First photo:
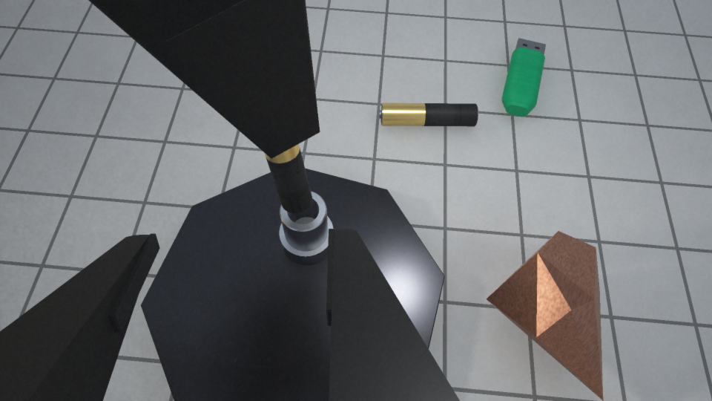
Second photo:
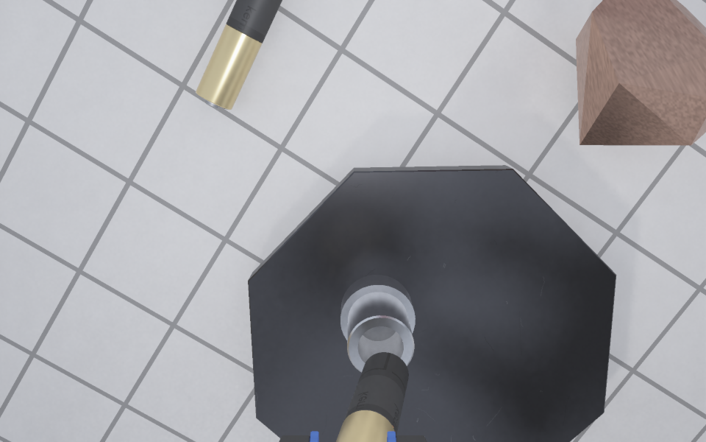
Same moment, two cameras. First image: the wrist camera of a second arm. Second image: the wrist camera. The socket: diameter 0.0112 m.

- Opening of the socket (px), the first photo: (303, 210)
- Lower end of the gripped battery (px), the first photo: (297, 201)
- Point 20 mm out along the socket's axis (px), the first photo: (298, 179)
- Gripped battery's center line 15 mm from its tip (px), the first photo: (288, 171)
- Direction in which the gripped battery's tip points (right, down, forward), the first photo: [0.09, 0.63, 0.77]
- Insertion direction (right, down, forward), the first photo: [-0.02, 0.49, 0.87]
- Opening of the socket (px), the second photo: (380, 347)
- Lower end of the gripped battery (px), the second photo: (386, 372)
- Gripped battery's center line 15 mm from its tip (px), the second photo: (375, 408)
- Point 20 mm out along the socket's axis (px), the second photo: (385, 389)
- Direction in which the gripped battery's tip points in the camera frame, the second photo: [0.20, -0.24, 0.95]
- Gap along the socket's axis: 8.9 mm
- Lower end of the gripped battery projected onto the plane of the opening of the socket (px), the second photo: (384, 354)
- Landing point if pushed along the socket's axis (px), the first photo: (299, 214)

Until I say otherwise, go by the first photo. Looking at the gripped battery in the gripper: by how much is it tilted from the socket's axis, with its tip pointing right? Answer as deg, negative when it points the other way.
4

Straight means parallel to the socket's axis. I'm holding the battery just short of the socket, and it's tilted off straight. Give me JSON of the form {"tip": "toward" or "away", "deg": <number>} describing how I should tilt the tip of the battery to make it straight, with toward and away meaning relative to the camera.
{"tip": "away", "deg": 11}

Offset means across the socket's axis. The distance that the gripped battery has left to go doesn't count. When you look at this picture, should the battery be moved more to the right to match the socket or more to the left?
right

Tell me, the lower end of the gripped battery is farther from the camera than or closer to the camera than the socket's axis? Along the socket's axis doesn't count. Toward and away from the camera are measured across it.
Closer

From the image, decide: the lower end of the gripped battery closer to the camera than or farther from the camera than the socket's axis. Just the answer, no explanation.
Closer
